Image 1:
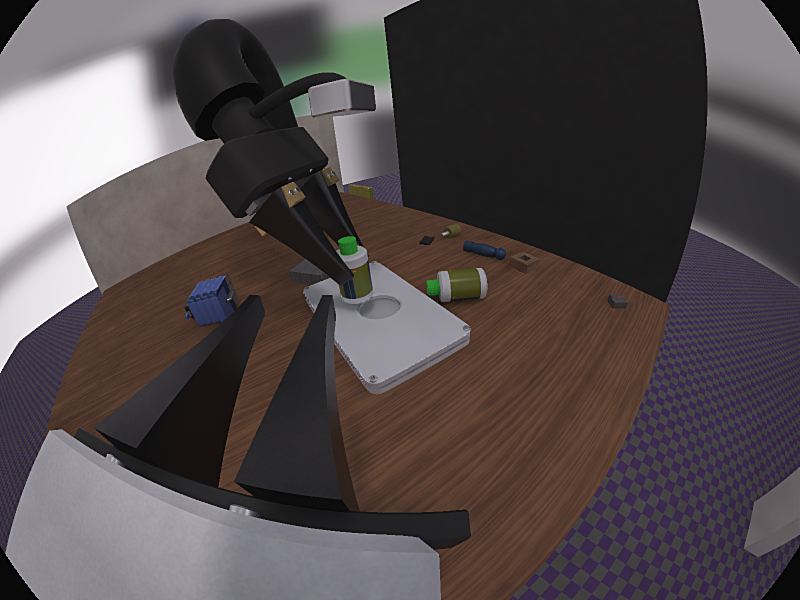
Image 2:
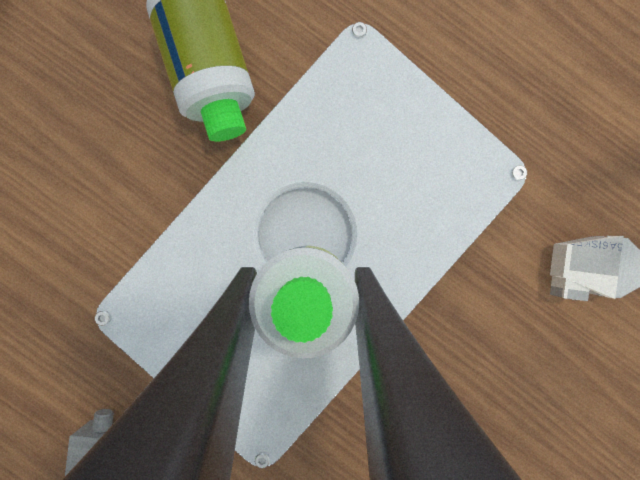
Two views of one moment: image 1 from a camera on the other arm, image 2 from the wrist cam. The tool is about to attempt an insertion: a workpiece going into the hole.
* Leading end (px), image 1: (357, 295)
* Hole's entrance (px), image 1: (379, 305)
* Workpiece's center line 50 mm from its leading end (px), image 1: (348, 250)
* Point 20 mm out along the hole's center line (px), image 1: (376, 288)
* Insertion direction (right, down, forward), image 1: [0.09, 0.82, 0.56]
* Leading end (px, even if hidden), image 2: (308, 285)
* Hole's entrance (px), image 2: (305, 234)
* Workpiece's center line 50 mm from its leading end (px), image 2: (303, 305)
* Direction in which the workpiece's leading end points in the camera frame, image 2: [0.00, 0.00, 1.00]
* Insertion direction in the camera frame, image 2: [0.00, 0.00, 1.00]
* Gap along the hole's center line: 10.6 mm
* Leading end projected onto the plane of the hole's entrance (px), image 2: (309, 282)
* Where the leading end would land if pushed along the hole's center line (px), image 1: (359, 304)

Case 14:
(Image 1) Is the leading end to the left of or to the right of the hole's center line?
Left

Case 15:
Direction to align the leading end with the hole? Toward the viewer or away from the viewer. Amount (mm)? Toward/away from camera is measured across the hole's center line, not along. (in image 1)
Toward, 7.7 mm

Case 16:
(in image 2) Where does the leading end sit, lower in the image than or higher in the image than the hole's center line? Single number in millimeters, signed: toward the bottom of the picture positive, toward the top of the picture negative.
21.0
